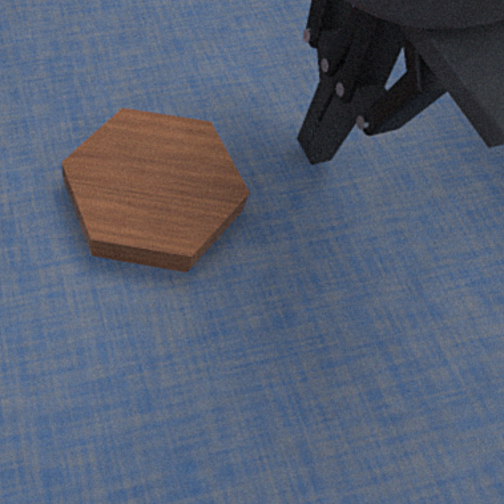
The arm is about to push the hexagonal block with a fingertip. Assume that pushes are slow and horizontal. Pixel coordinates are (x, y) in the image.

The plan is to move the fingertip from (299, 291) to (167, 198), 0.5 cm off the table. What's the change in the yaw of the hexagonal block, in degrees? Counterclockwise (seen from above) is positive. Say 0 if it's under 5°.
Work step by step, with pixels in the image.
In the image, it goes mostly left.
The center of mass is at (153, 186).
The push's line passes through the center of mass.
Pushing left, through the center of mass, slides it with almost no turn.
Answer: 0
